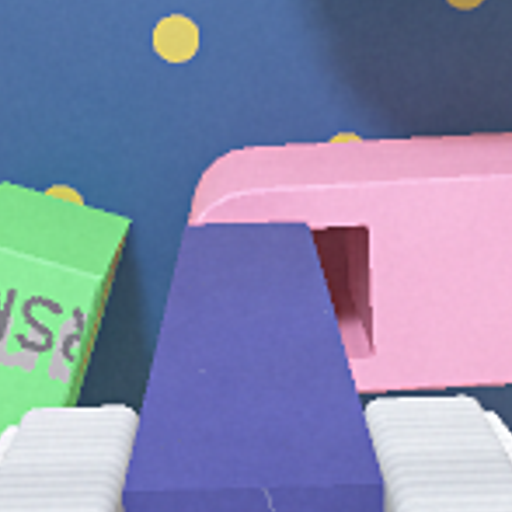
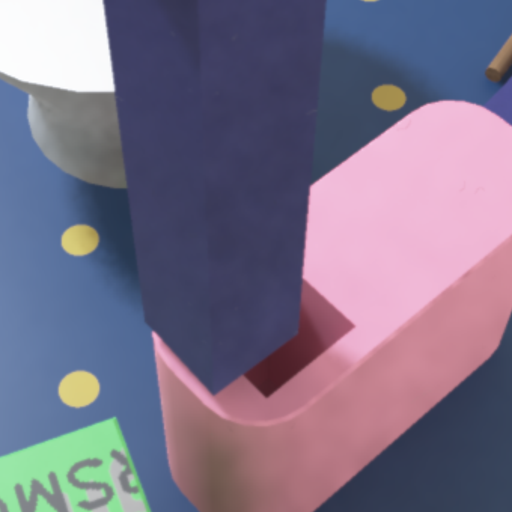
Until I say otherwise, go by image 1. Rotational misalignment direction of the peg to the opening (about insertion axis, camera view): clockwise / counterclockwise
clockwise
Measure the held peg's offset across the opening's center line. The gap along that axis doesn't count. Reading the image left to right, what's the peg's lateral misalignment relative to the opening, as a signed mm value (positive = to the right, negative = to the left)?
-8 mm
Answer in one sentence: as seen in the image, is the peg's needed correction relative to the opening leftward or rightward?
Its needed correction is rightward.
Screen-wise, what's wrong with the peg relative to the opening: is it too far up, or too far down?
It's too far up on the screen.
